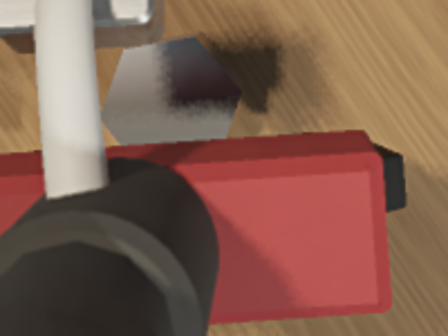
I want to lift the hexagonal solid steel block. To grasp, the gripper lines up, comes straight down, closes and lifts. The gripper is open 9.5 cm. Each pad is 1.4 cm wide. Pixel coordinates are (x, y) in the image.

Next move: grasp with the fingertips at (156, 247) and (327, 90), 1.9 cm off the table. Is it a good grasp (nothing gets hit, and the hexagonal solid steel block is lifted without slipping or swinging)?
No.
